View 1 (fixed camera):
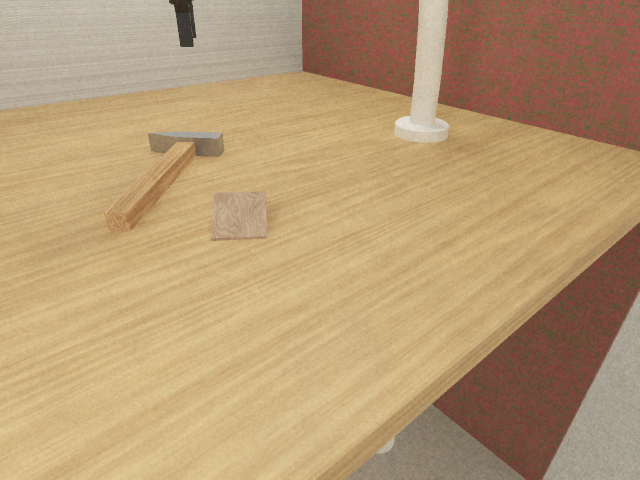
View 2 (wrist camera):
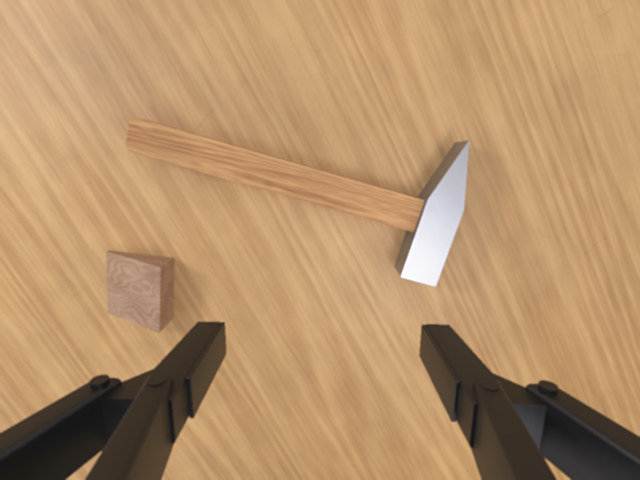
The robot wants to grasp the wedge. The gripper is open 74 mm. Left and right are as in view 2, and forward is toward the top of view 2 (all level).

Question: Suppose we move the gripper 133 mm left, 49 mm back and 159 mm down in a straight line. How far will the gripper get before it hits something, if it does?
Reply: About 195 mm
